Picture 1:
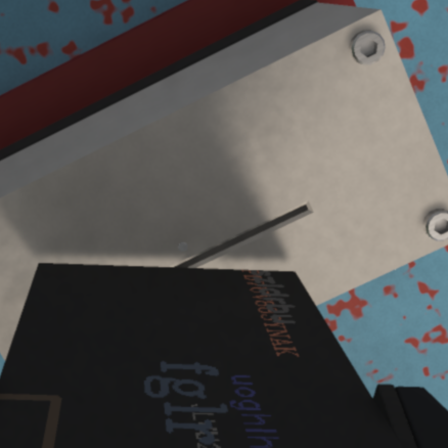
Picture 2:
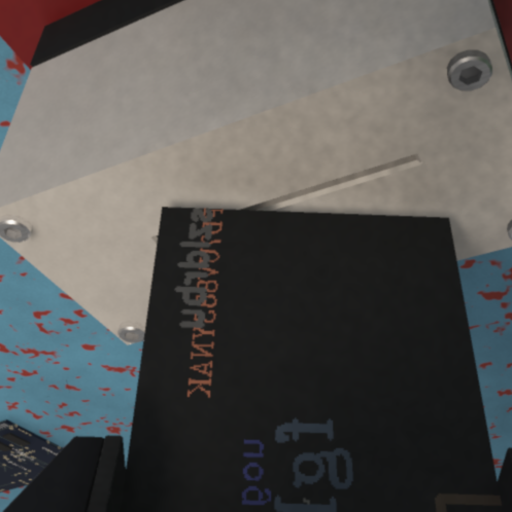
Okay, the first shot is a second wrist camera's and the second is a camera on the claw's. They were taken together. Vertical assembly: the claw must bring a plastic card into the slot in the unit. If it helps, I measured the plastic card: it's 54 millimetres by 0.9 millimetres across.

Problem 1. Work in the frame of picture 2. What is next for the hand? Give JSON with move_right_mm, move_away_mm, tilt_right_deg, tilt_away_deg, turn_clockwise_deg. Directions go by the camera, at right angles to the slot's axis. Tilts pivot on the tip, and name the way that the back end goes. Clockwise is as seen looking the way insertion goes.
{"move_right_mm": -5.4, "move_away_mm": 0.1, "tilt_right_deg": -1, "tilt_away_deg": -1, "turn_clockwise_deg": -29}
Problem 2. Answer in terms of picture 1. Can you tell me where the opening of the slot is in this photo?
(191, 263)
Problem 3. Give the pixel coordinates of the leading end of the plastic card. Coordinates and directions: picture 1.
(167, 268)
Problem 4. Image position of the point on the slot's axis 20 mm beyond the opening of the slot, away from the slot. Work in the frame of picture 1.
(202, 302)
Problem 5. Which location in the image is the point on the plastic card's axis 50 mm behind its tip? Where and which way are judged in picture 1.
(185, 392)
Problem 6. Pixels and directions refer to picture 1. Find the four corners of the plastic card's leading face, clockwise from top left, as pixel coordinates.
(45, 262), (288, 270), (288, 274), (45, 266)
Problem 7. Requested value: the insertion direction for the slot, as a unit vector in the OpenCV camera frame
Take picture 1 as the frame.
[-0.03, -0.25, 0.97]
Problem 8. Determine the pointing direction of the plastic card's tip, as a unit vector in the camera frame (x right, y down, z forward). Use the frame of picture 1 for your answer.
[-0.01, -0.23, 0.97]
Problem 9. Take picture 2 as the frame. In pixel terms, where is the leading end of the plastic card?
(306, 212)
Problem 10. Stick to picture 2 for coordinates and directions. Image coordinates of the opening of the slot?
(277, 203)
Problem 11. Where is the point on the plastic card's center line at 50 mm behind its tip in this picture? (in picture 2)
(312, 472)
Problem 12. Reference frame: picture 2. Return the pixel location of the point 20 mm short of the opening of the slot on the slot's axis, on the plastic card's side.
(275, 288)
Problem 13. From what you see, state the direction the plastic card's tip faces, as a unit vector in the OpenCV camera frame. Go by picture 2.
[0.01, -0.78, 0.63]
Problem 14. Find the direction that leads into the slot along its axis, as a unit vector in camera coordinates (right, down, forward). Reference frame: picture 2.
[0.03, -0.76, 0.64]
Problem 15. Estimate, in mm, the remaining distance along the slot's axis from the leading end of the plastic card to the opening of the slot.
2 mm
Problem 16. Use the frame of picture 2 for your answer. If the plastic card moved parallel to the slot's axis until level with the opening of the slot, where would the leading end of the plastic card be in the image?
(306, 203)
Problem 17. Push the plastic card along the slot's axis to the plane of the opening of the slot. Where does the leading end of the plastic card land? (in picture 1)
(166, 264)
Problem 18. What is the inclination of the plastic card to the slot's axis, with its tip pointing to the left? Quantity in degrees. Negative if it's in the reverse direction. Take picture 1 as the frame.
-1
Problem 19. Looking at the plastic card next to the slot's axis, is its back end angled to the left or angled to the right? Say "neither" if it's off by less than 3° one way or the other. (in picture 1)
neither
